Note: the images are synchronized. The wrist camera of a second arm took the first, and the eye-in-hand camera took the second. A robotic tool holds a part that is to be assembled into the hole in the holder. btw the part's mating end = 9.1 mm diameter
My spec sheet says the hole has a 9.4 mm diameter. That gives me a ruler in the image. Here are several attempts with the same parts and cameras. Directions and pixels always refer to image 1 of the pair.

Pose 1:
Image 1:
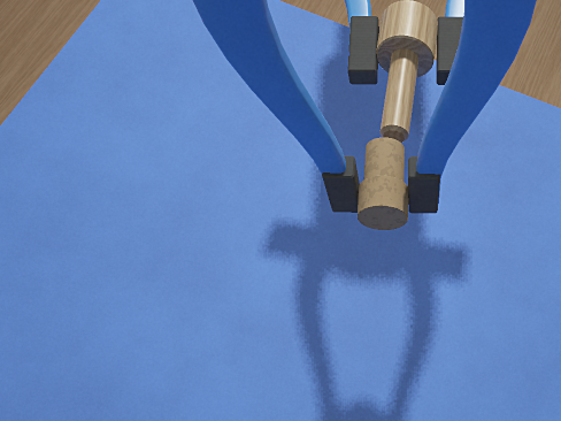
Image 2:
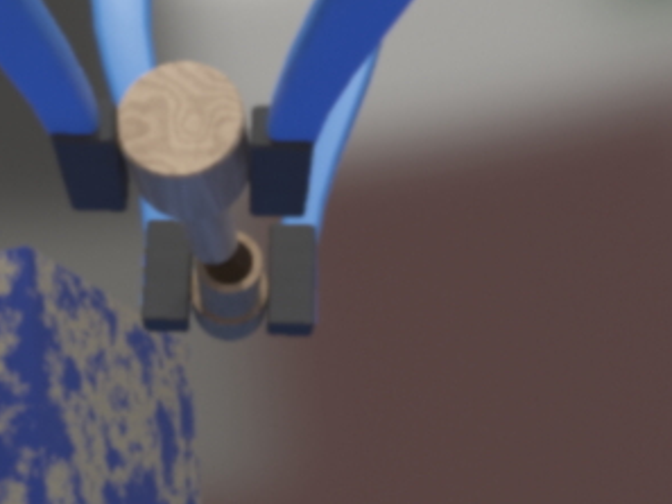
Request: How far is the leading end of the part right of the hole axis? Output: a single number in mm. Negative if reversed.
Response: +2.6
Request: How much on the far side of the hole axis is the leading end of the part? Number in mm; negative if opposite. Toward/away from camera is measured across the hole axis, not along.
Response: -2.5
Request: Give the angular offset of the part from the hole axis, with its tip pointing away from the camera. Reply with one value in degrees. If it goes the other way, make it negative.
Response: +1.2
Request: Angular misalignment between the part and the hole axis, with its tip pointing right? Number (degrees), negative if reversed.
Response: -5.3
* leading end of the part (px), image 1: x=393, y=137
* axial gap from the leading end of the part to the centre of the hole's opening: 2.9 mm

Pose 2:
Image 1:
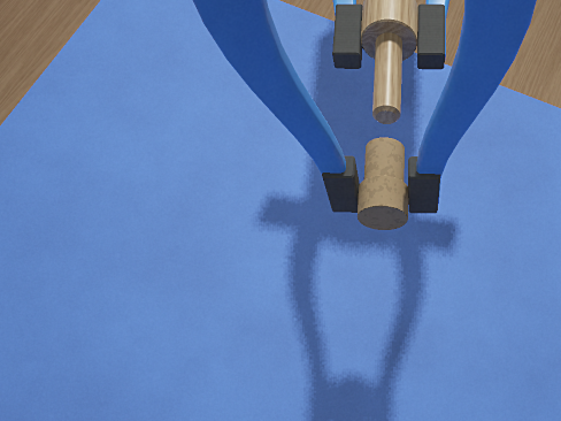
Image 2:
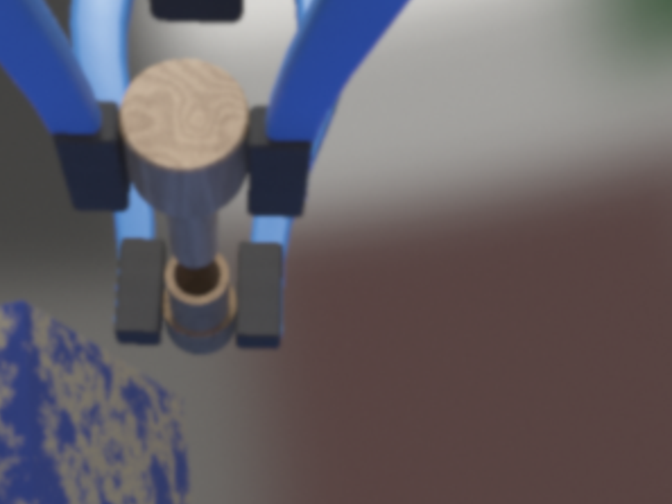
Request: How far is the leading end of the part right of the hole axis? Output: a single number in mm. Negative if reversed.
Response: 0.0
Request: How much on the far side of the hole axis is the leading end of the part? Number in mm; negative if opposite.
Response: 0.0
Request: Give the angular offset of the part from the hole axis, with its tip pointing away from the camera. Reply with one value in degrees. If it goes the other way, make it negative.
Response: 0.0
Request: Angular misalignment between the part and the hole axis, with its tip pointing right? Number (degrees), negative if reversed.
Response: 0.0
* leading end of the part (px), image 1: x=386, y=117
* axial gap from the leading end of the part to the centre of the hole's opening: 11.8 mm

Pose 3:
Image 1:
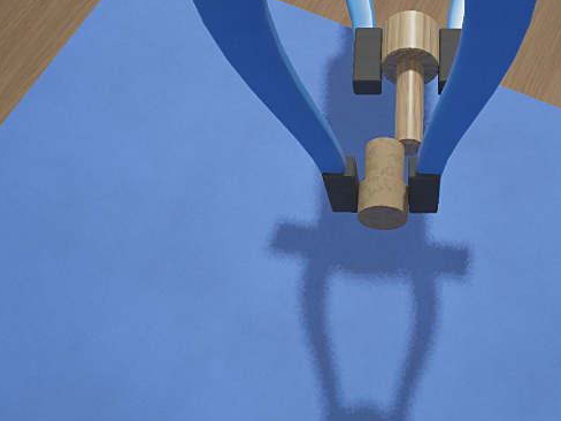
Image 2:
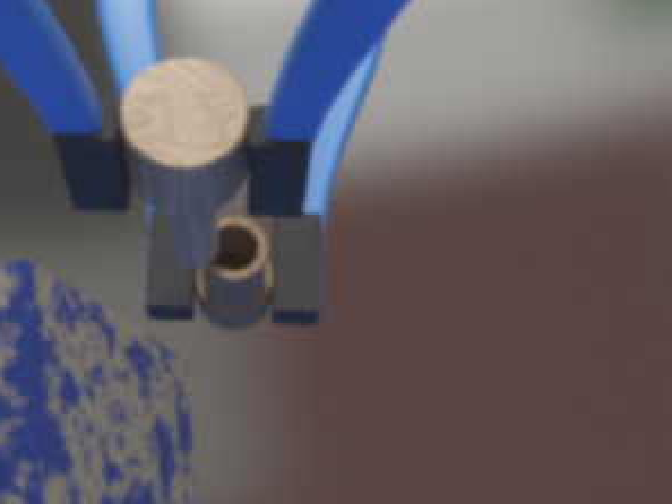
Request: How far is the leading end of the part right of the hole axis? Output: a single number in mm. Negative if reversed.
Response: +7.4
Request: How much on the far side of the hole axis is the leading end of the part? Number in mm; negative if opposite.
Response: +0.6
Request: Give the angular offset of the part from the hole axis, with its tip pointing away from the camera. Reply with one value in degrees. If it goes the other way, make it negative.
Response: +3.1
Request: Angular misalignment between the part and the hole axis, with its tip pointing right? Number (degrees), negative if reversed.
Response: +0.3
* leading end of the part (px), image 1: x=408, y=149
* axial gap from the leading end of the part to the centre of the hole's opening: 0.5 mm

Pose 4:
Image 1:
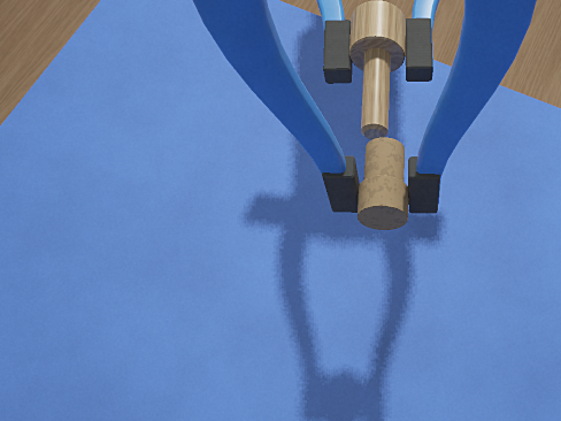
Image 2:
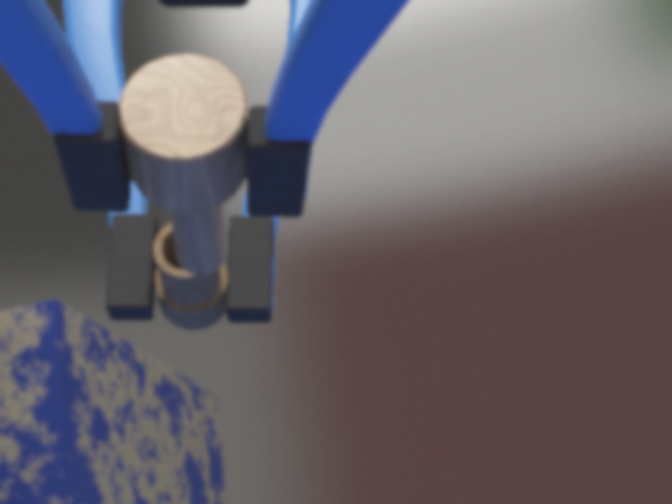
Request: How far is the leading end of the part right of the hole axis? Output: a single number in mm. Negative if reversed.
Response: -3.7
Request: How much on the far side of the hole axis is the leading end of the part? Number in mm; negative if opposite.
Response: +7.1
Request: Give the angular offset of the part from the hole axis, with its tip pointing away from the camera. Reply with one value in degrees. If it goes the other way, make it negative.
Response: +4.3
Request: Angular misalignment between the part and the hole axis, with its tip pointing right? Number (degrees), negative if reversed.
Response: +0.3
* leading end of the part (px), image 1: x=374, y=134
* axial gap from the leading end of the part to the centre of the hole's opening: 10.3 mm
